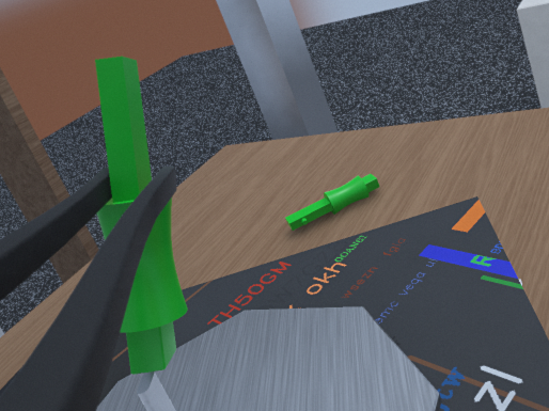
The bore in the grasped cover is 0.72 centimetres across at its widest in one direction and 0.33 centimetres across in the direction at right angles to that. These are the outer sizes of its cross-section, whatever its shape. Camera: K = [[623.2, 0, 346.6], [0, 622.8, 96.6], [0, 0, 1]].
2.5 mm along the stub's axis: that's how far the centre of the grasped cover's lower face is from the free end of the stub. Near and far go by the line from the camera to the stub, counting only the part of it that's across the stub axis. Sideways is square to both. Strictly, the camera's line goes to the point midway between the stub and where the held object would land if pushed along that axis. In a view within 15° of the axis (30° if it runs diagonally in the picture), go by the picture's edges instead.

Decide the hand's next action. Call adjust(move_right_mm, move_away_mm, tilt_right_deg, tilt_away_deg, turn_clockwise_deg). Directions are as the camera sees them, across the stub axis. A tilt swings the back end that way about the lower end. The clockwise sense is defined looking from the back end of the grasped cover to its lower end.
adjust(-3.5, -0.6, -20, -11, 6)
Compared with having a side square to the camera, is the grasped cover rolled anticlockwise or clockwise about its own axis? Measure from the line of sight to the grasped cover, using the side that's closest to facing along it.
Clockwise
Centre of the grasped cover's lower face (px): [154, 362]
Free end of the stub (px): [145, 381]
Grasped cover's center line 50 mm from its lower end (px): [127, 143]
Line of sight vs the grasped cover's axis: 71 degrees
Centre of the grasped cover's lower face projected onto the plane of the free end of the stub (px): [159, 370]
